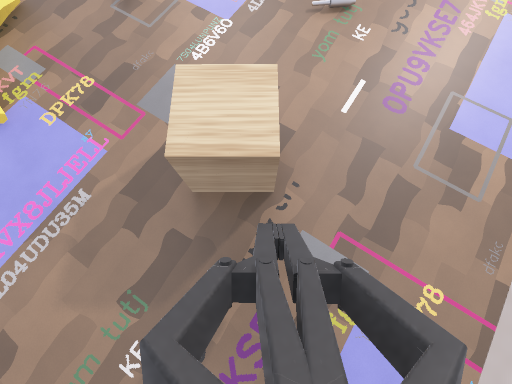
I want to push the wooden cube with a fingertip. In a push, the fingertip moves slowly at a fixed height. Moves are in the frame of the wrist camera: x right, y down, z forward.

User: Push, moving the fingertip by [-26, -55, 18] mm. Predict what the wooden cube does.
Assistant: It slides along with almost no turn.
